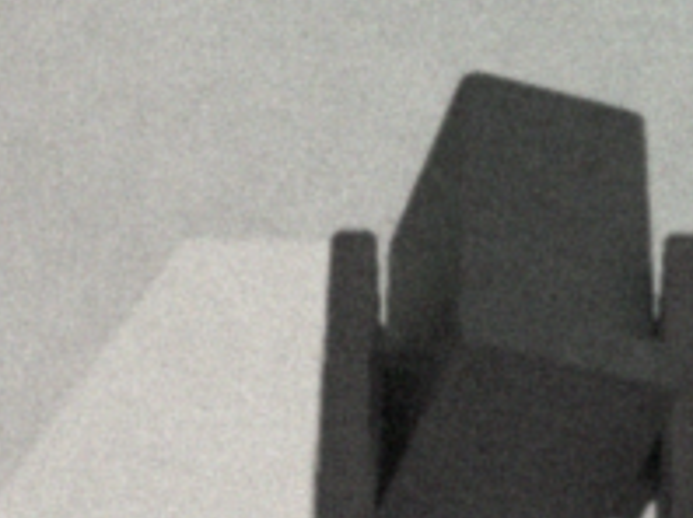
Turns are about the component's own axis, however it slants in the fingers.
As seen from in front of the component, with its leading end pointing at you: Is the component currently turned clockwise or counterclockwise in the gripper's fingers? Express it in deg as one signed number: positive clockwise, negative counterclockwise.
-18
